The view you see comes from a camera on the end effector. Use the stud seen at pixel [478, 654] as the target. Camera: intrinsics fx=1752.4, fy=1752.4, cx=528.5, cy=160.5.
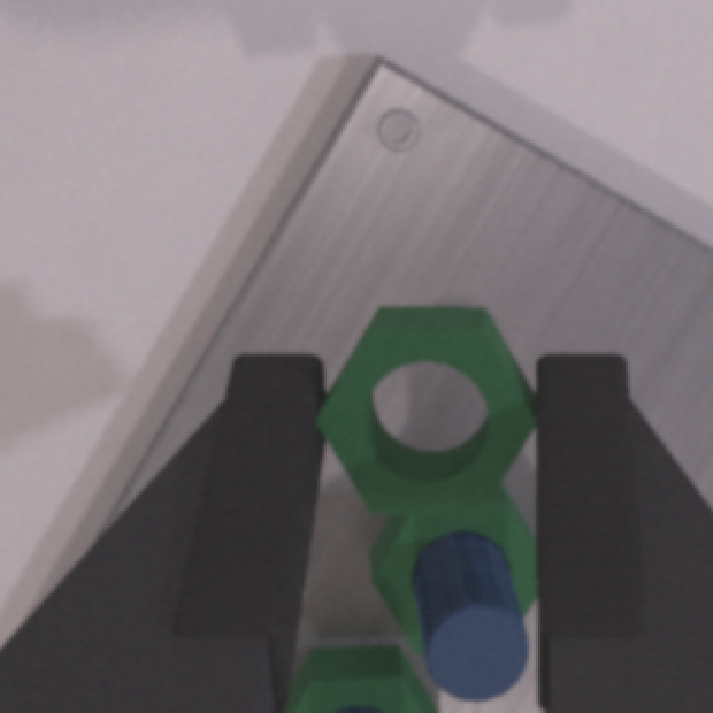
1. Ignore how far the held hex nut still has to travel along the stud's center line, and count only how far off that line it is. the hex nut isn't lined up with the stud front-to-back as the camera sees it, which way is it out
forward, toward the camera

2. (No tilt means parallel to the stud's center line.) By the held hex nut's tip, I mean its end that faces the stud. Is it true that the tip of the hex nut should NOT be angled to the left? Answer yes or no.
no
